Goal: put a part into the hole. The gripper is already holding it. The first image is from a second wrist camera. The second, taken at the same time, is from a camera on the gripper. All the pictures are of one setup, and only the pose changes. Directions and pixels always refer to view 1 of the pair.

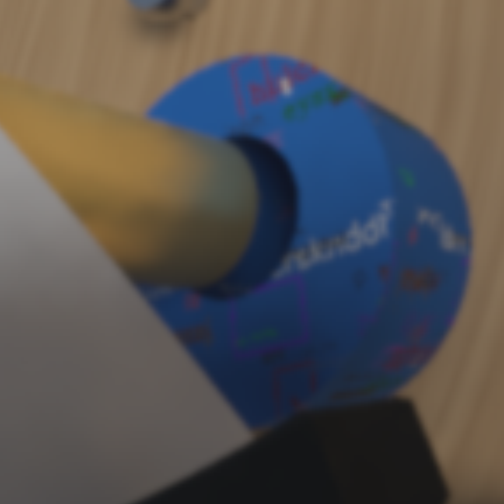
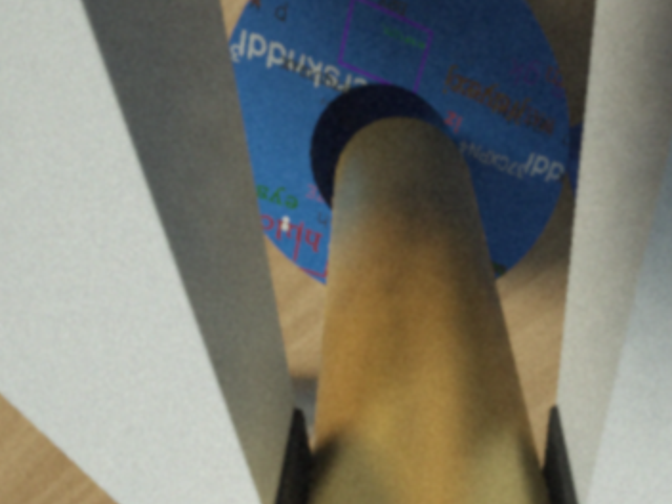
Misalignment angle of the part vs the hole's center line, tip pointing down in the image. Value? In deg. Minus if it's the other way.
-2
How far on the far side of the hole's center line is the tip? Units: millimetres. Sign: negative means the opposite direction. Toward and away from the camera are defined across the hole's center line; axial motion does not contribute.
5
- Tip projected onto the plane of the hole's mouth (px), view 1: [208, 215]

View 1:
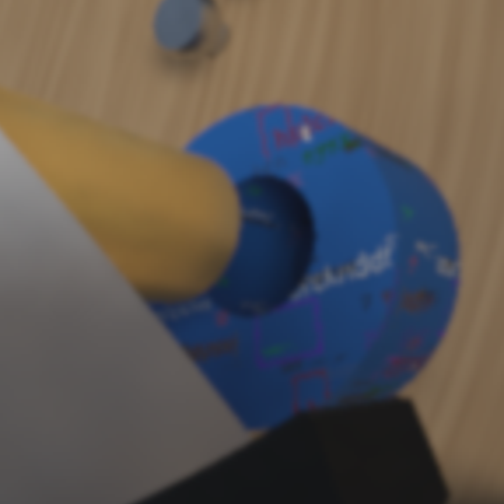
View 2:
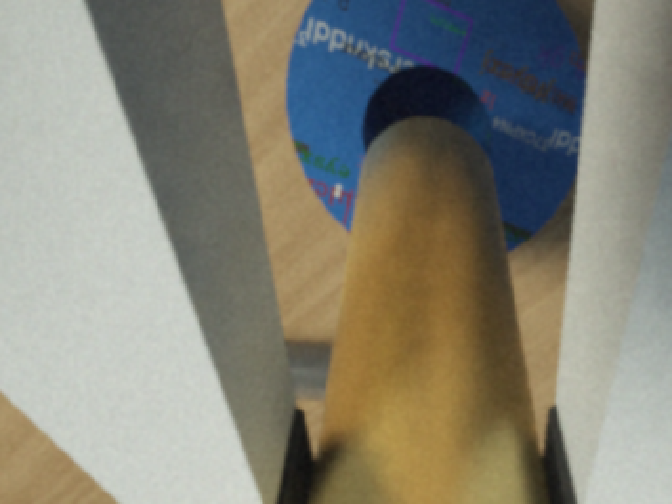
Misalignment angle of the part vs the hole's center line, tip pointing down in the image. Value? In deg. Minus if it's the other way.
0
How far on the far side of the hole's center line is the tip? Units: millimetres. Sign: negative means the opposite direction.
0
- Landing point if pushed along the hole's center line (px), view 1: [254, 245]

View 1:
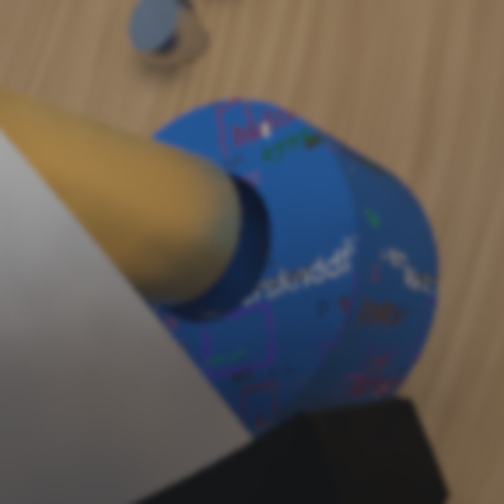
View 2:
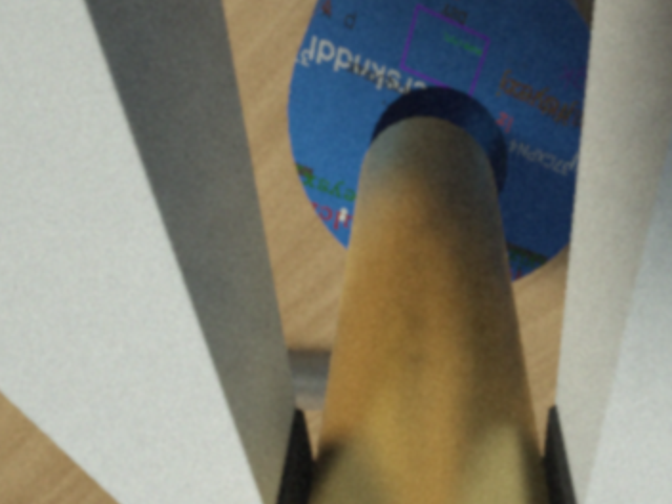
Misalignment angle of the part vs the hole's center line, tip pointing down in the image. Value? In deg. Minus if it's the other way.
-2
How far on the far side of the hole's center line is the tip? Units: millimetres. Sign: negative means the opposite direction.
-2
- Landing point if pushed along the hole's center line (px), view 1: [216, 240]
